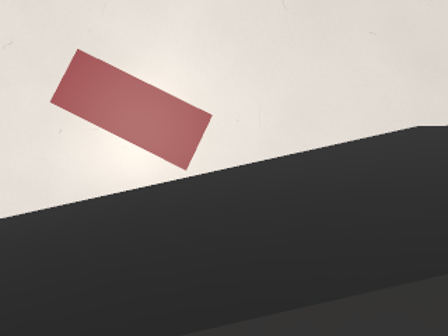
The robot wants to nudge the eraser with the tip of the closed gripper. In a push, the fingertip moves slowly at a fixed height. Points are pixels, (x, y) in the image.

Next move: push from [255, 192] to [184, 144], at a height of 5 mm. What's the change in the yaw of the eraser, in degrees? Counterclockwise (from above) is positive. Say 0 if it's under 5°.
0
